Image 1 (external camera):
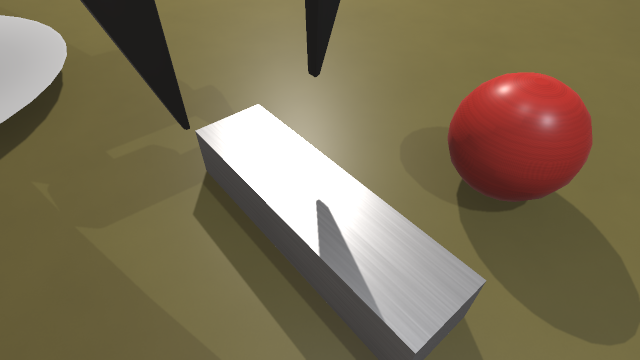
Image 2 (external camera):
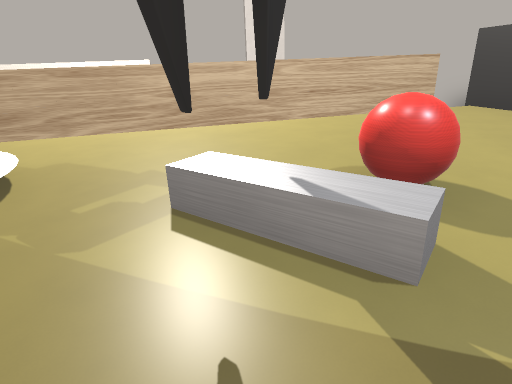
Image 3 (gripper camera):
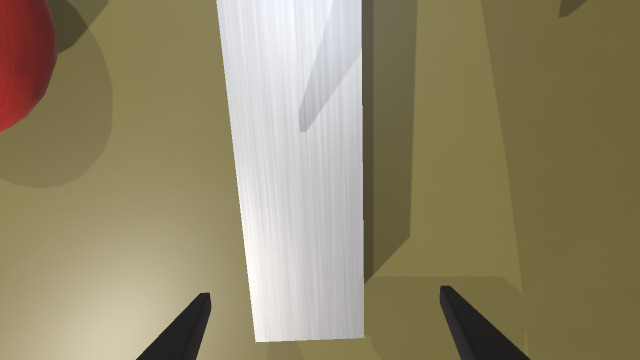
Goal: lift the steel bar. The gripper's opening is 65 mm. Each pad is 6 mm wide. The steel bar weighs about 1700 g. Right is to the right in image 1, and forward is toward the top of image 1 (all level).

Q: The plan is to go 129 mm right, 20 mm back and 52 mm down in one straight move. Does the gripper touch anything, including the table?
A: Yes
